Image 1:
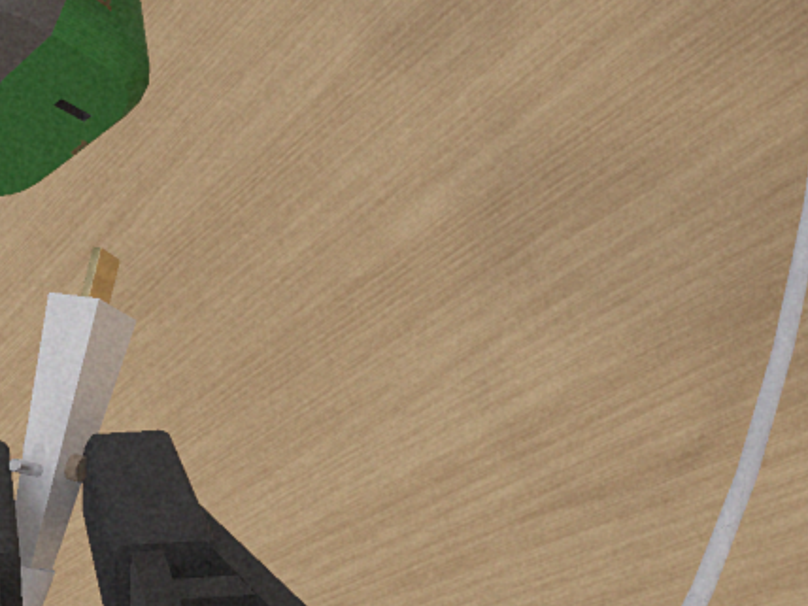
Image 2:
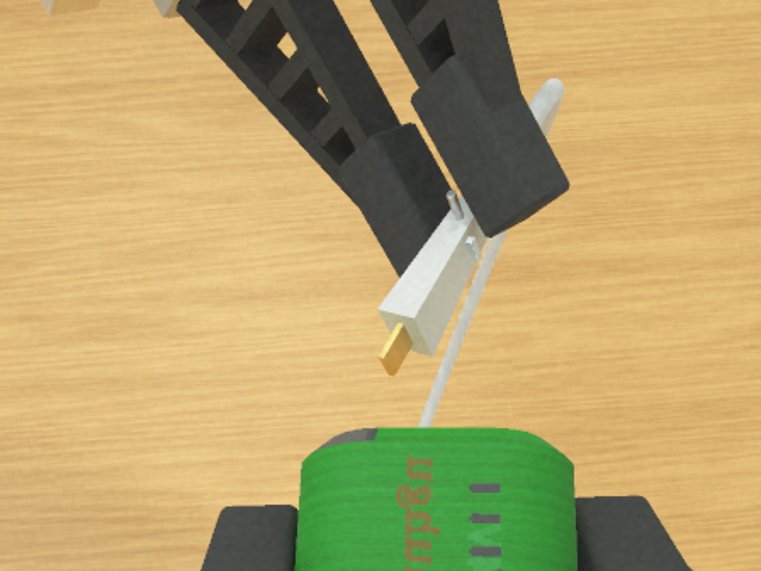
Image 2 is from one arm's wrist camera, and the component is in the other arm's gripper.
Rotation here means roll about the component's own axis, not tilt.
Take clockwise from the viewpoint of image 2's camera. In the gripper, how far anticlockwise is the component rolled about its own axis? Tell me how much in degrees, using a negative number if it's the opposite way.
-35
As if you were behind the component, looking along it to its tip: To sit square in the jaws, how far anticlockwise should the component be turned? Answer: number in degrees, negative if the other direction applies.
-35
